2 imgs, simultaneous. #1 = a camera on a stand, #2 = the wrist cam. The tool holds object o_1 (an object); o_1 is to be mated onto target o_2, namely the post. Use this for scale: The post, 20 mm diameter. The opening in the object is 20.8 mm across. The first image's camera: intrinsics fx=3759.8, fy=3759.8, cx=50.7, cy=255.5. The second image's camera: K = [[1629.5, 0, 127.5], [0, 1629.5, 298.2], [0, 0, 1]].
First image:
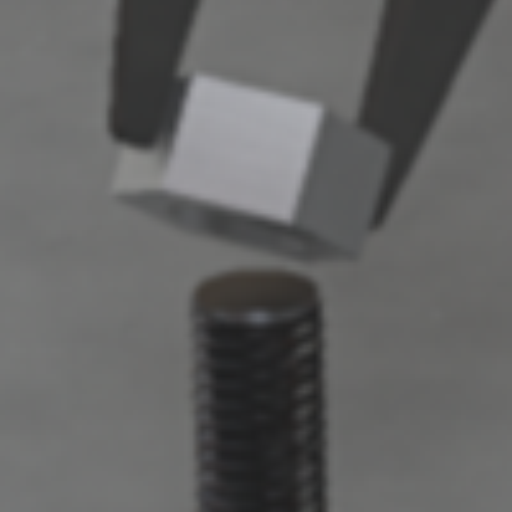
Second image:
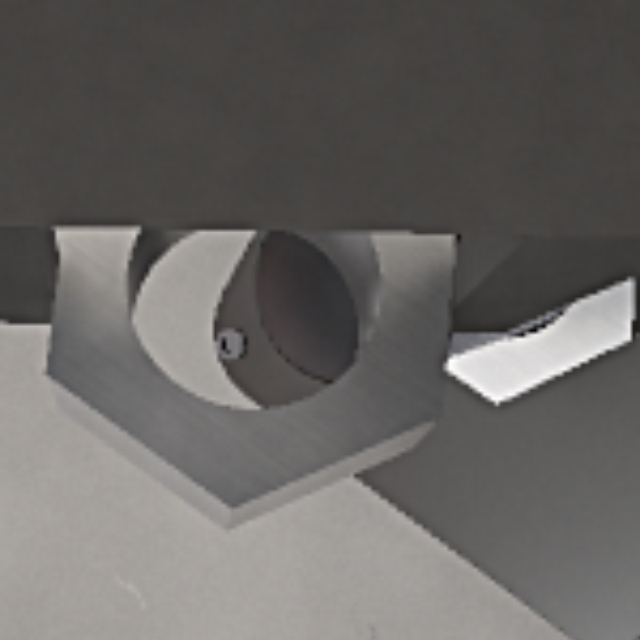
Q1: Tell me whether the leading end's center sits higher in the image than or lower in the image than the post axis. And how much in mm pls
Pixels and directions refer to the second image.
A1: Lower, 2 mm

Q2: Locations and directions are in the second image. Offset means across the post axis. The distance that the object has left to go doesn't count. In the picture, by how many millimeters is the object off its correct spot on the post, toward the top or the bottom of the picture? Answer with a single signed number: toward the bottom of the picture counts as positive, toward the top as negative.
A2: +2 mm

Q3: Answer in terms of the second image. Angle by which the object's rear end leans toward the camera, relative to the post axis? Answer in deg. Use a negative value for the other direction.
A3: 33

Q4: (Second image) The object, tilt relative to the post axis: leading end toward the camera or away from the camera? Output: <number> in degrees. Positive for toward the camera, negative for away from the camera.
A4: -33

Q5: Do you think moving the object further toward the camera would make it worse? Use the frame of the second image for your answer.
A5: No

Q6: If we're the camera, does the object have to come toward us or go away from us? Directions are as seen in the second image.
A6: toward us

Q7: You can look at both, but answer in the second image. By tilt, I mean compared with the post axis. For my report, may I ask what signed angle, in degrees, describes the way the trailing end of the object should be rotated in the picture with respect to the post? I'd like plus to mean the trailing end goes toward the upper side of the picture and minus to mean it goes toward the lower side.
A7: -12°
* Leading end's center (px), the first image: [234, 228]
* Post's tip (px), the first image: [256, 291]
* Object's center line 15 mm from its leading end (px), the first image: [262, 128]
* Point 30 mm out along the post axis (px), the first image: [250, 95]
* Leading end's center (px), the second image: [245, 330]
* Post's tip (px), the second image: [340, 288]
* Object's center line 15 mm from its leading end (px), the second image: [252, 289]
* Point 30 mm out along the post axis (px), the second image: [190, 320]
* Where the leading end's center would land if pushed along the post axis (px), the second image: [299, 317]
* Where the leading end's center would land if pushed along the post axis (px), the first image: [236, 304]

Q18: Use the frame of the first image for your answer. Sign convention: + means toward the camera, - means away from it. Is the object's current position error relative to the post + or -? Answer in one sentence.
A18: The error is +.

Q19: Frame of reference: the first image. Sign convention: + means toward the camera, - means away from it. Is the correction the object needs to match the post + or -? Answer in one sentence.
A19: The correction is -.
